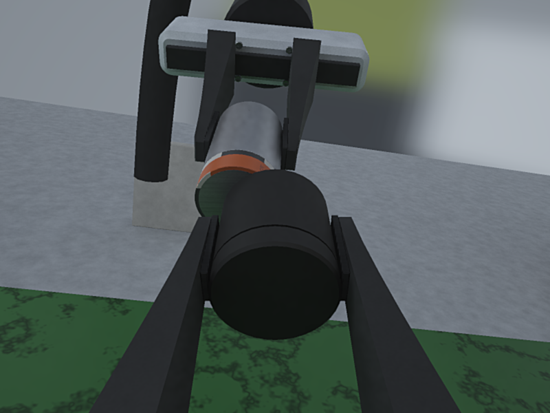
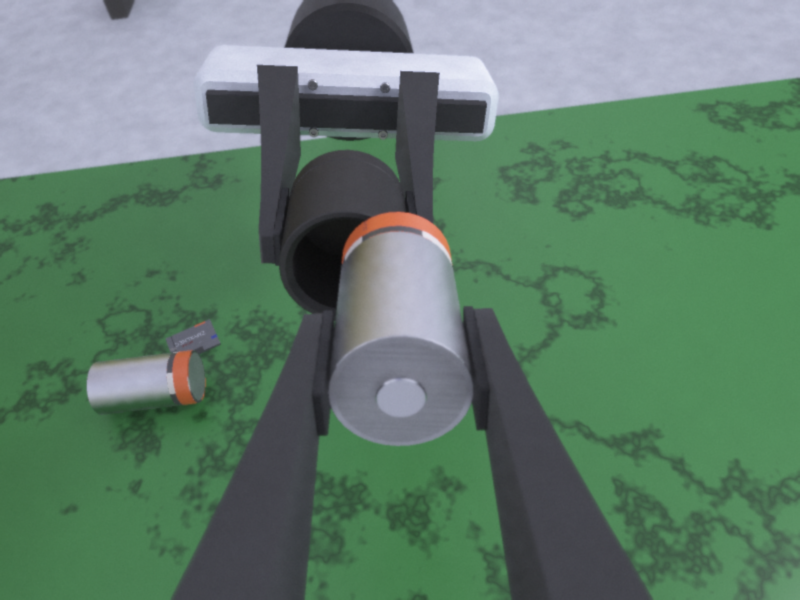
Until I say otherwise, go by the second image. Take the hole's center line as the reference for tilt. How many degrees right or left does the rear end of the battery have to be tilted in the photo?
2° right.
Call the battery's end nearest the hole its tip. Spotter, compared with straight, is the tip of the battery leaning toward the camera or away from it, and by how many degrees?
Away from the camera, 3°
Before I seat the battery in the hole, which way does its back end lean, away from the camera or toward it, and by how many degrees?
Toward the camera, by 3 degrees.
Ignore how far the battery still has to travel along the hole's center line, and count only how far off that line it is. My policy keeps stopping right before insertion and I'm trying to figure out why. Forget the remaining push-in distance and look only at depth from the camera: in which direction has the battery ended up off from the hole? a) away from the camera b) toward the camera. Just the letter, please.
b
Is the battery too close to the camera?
Yes.
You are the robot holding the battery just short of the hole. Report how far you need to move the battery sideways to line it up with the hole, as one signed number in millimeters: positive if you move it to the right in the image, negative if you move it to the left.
-15.5 mm
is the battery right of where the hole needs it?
yes
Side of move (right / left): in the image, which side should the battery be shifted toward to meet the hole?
Left
